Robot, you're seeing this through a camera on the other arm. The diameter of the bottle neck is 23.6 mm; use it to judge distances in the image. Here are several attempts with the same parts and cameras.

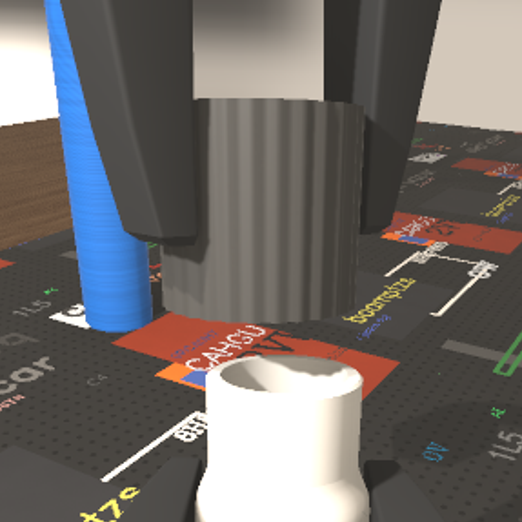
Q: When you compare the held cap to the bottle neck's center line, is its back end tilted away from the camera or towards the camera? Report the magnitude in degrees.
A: 0°
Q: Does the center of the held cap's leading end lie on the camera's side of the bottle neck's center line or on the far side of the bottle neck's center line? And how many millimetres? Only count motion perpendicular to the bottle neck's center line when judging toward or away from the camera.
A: 4.6 mm to the far side
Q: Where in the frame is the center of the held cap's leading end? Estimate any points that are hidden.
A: [259, 303]
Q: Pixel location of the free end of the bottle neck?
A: [284, 373]

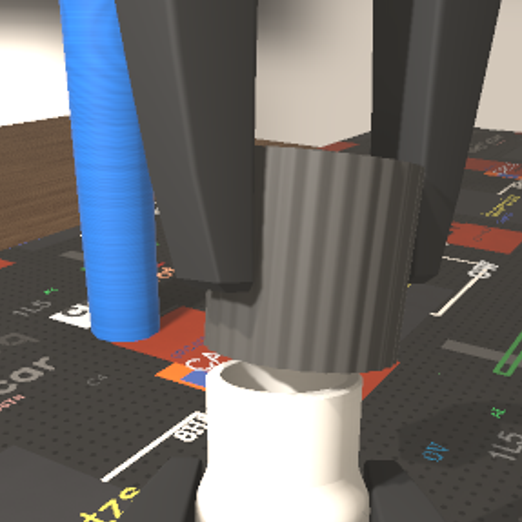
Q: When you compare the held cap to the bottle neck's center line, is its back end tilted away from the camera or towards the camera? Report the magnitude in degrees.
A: 3° away
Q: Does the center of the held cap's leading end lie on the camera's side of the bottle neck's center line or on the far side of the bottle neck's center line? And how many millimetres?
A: 1.2 mm to the far side
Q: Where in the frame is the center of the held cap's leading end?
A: [300, 350]
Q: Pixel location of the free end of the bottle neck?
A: [284, 373]

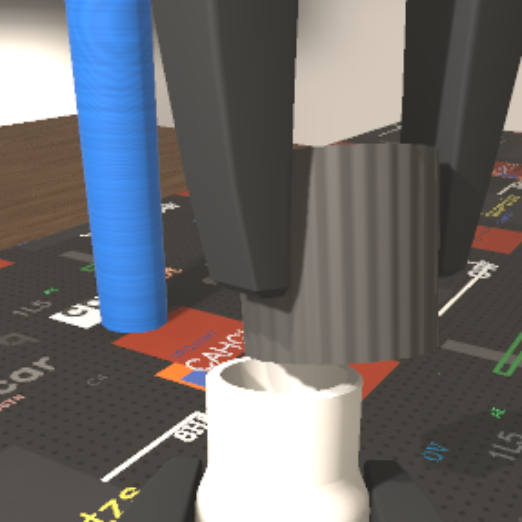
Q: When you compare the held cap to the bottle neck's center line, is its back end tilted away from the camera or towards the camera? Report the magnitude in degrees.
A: 6° away
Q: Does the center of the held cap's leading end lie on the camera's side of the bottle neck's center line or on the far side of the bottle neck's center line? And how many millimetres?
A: 2.4 mm to the far side
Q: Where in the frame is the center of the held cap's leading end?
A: [340, 348]
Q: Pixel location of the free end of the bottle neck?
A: [284, 373]

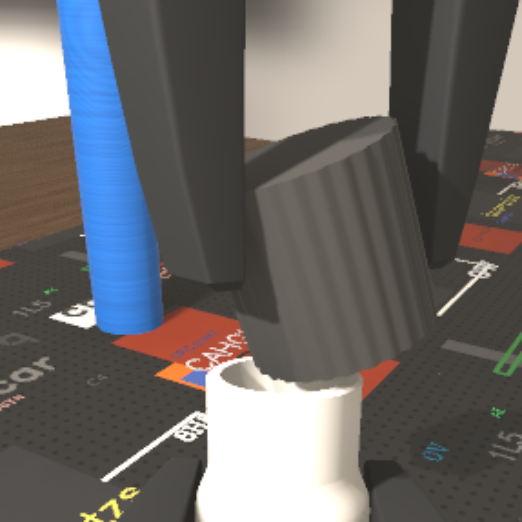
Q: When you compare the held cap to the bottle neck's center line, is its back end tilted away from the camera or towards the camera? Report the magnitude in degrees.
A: 12° towards
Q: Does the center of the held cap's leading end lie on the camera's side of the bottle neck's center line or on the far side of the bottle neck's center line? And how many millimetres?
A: 4.9 mm to the far side
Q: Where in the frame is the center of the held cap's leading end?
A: [343, 332]
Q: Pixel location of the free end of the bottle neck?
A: [284, 373]

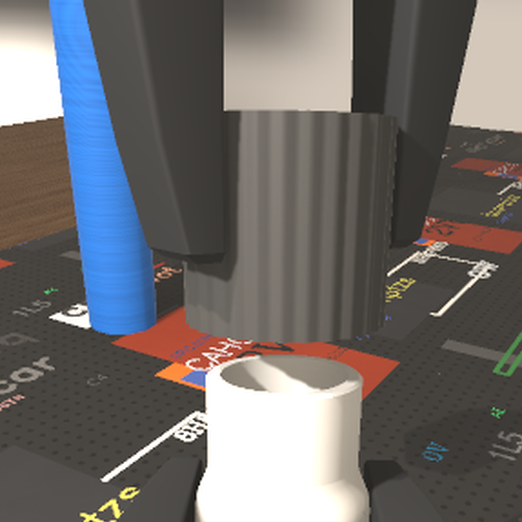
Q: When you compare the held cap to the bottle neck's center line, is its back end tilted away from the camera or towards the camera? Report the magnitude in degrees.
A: 0°
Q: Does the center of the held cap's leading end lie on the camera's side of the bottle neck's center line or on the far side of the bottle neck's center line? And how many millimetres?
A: 0.0 mm
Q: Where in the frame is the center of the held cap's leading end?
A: [285, 319]
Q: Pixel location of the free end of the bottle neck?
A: [284, 373]

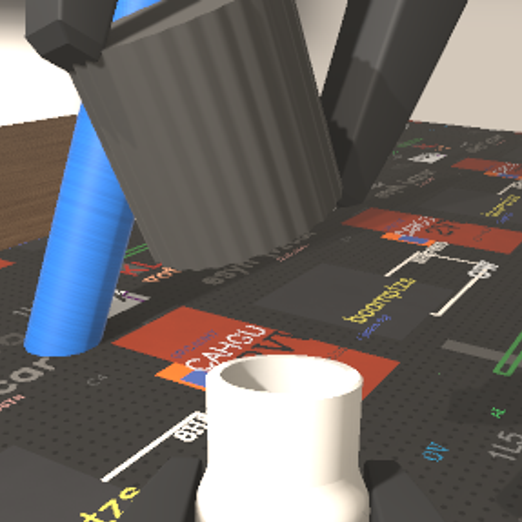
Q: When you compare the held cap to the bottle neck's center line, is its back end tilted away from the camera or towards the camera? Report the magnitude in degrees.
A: 18° towards
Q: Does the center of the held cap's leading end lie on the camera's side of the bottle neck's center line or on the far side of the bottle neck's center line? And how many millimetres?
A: 3.8 mm to the far side
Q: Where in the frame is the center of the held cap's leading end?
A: [245, 217]
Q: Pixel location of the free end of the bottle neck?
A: [284, 373]

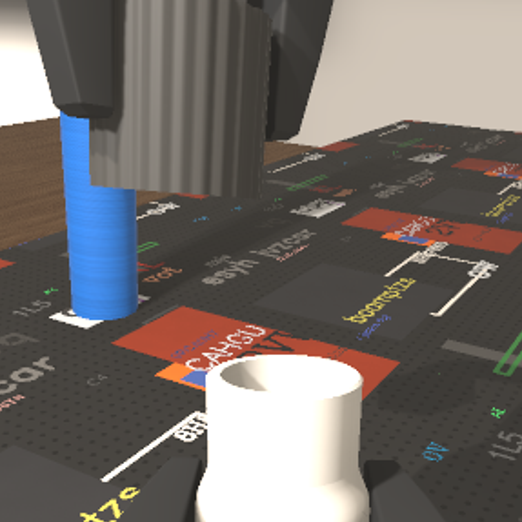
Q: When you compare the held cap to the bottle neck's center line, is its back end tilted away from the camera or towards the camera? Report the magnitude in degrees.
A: 2° away
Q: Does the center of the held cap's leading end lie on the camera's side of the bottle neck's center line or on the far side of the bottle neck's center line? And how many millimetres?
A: 27.1 mm to the far side
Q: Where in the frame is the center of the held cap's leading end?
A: [177, 192]
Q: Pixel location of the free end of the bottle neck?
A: [284, 373]
